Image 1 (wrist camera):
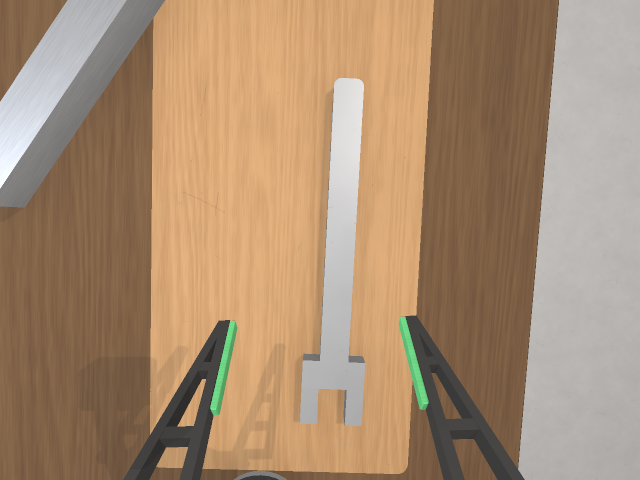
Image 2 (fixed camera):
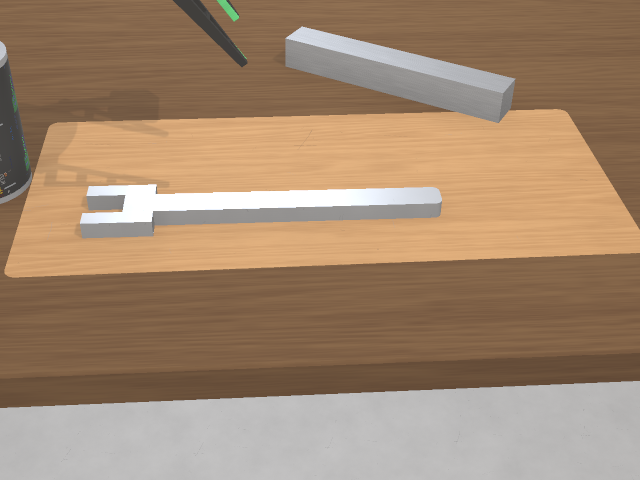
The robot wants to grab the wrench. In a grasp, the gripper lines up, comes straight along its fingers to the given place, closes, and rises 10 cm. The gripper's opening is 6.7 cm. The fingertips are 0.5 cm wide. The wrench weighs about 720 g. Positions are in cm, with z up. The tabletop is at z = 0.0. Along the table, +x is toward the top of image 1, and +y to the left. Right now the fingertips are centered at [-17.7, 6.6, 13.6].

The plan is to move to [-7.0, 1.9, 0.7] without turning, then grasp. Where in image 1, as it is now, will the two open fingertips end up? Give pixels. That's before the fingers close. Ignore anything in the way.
[335, 136] and [421, 135]

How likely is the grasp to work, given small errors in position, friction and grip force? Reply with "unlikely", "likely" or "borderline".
unlikely
